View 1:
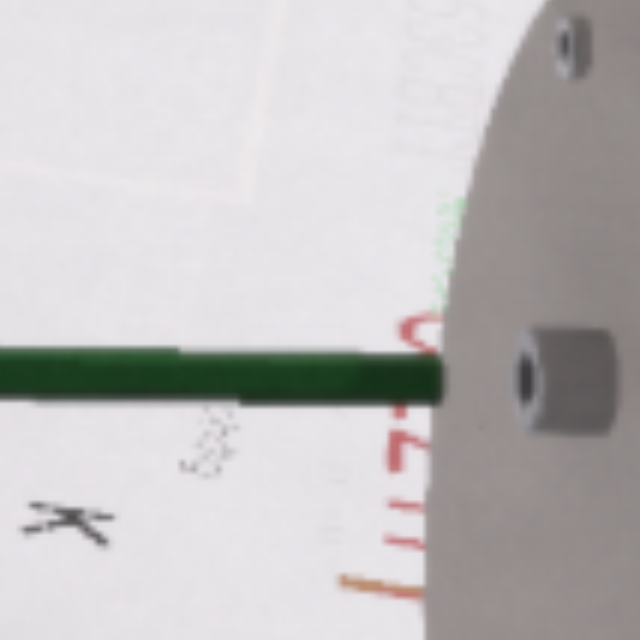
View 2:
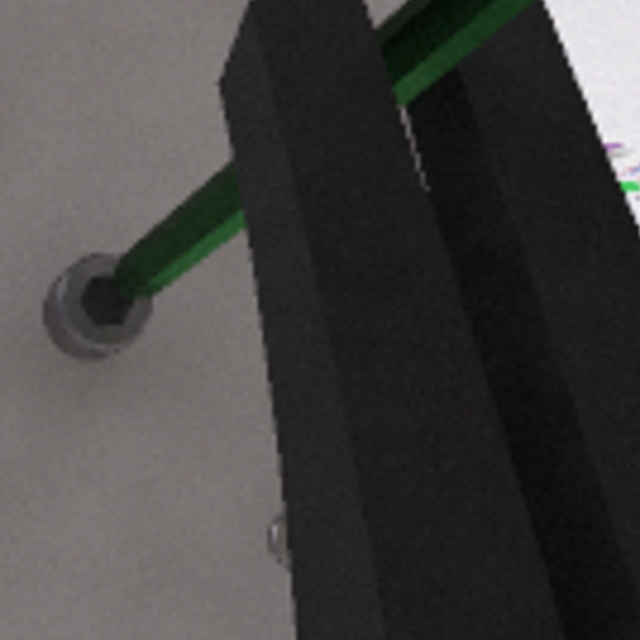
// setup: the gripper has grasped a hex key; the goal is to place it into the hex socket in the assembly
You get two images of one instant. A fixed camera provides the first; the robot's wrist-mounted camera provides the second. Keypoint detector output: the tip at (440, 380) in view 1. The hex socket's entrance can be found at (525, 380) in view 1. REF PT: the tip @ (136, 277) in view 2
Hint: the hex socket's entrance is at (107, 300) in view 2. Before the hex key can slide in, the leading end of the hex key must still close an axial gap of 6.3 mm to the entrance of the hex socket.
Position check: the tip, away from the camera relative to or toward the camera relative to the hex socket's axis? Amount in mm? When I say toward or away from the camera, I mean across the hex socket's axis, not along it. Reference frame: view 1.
Away, 1.1 mm
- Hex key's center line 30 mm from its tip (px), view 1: (53, 374)
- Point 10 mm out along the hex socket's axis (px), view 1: (397, 377)
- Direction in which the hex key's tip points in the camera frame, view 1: [0.99, 0.03, 0.13]
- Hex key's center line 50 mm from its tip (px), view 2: (335, 113)
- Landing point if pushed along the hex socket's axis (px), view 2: (116, 291)
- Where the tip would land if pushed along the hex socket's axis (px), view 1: (521, 382)
